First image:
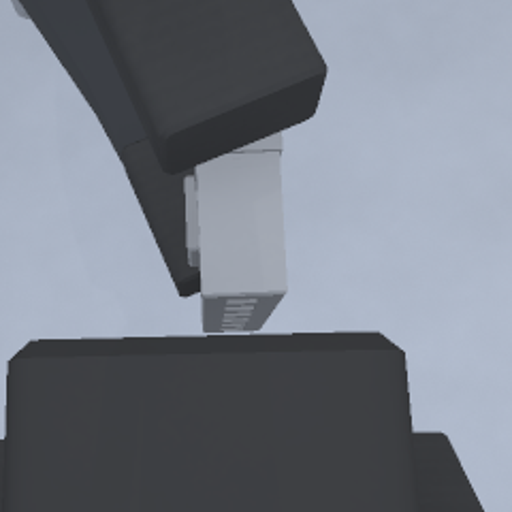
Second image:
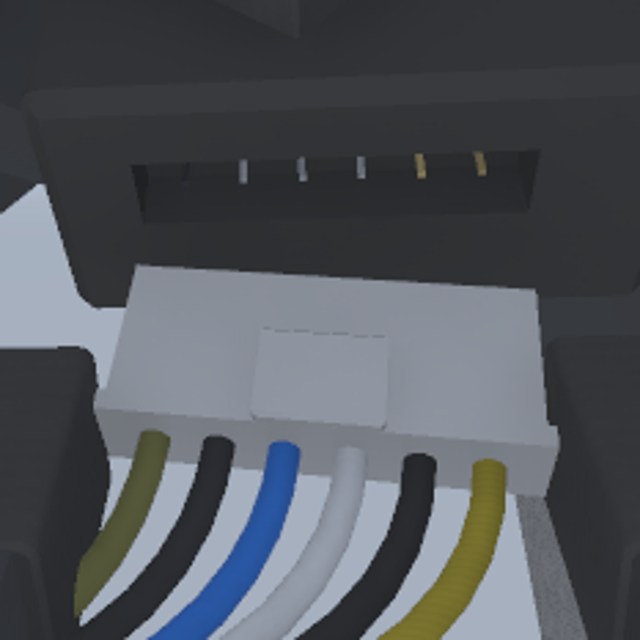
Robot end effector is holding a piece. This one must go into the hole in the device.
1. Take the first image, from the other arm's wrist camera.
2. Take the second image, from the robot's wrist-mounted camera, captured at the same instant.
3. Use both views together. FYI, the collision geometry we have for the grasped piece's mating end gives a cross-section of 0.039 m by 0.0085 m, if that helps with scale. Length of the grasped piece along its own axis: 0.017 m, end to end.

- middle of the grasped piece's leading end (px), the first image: (236, 317)
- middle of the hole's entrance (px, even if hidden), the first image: (170, 381)
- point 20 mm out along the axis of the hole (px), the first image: (167, 226)
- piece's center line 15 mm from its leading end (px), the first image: (231, 199)
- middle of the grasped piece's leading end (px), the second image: (330, 300)
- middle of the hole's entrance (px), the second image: (332, 188)
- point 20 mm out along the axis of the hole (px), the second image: (342, 361)
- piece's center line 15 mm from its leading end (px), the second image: (319, 435)
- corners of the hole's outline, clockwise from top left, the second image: (130, 164), (540, 149), (528, 212), (143, 224)
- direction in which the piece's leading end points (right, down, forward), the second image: [0.14, -0.70, 0.70]
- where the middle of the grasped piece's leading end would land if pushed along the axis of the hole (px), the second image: (327, 241)
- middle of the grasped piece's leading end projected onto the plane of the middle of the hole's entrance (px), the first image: (239, 379)
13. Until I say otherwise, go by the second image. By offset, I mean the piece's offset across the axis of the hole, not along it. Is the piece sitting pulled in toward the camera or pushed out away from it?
Pushed out away from the camera, 8 mm.
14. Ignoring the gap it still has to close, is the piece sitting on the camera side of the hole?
No
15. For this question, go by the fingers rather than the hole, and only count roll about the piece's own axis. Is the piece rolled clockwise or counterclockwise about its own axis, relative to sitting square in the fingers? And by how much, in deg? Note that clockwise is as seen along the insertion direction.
0.0°
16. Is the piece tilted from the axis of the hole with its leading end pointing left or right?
right
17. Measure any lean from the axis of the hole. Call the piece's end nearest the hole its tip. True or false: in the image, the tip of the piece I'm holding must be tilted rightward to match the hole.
False
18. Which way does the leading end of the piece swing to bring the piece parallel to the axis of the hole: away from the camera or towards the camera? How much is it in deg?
towards, 0.8°
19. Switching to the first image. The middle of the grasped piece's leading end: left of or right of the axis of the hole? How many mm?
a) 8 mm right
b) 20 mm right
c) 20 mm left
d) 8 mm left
a
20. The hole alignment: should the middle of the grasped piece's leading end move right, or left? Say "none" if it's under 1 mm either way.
left
